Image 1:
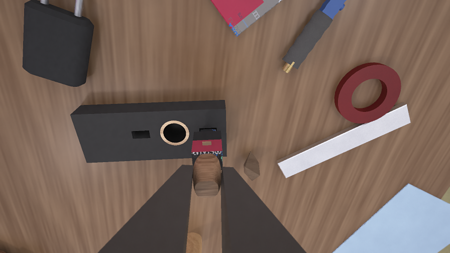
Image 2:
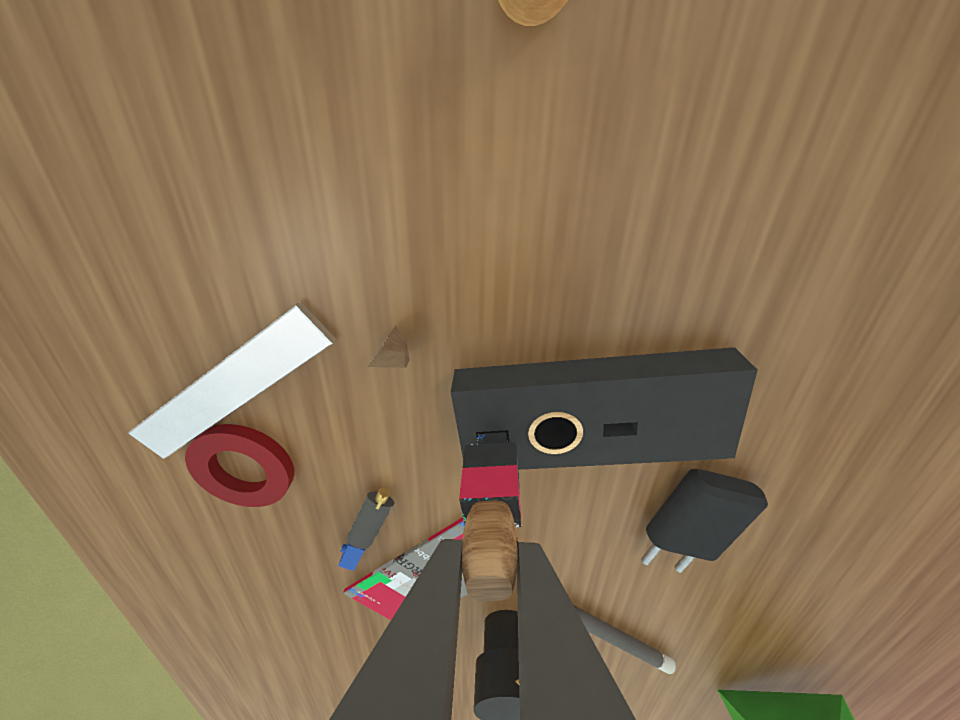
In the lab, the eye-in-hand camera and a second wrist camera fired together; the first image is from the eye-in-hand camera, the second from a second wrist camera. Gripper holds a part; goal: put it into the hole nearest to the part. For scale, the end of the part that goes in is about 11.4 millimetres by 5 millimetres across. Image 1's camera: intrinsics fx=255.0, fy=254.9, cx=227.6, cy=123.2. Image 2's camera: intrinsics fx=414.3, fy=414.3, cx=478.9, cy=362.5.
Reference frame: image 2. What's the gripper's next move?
It's lined up and straight, so push it straight in.
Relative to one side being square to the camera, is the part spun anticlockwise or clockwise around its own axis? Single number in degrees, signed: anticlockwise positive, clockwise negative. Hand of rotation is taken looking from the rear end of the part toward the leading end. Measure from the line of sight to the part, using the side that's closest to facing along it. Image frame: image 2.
6.9
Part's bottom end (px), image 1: [208, 131]
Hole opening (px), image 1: [208, 131]
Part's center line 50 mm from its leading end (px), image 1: [207, 175]
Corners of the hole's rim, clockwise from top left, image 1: [199, 128], [216, 127], [217, 135], [199, 135]
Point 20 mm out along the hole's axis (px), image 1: [207, 146]
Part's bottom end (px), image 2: [492, 437]
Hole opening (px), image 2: [492, 437]
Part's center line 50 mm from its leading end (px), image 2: [490, 549]
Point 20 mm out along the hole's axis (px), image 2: [491, 474]
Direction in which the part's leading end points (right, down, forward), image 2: [0.04, -0.51, 0.86]
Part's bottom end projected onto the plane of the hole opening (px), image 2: [492, 437]
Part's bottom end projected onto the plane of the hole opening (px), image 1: [208, 131]
